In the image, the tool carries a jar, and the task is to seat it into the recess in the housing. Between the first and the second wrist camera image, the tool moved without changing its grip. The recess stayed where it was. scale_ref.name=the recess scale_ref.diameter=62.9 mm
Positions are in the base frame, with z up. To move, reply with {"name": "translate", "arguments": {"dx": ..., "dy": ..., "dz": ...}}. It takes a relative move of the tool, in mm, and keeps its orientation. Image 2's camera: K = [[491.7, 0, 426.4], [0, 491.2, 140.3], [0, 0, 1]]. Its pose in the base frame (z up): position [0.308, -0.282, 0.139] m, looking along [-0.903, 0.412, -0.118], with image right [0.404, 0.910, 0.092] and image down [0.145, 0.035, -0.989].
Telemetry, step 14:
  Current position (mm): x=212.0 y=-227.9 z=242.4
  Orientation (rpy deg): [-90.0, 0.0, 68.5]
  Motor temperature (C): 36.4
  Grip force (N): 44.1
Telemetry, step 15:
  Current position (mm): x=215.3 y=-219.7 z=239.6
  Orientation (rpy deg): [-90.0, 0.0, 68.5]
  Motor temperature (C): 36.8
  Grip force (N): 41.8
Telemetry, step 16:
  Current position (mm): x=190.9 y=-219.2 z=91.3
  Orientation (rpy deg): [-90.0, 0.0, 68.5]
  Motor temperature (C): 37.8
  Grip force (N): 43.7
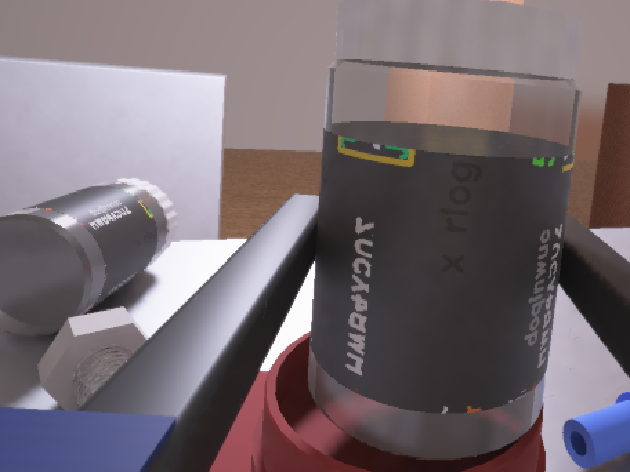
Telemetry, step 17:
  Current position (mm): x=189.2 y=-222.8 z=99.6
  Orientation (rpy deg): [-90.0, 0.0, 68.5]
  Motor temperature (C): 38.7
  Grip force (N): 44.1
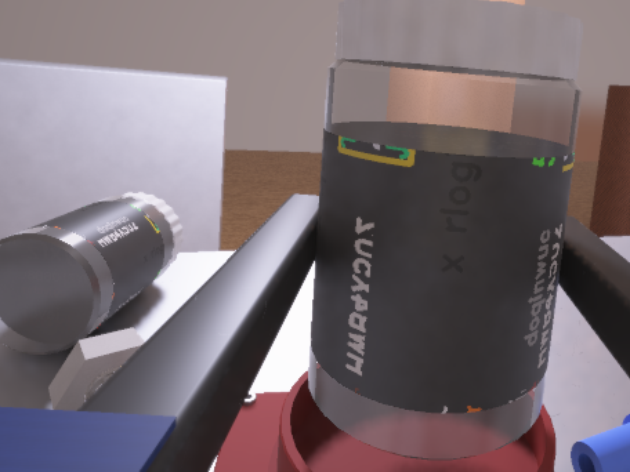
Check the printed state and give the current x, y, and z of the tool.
x=189.2 y=-222.8 z=99.6
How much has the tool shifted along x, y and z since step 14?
x=-22.8 y=5.1 z=-142.8
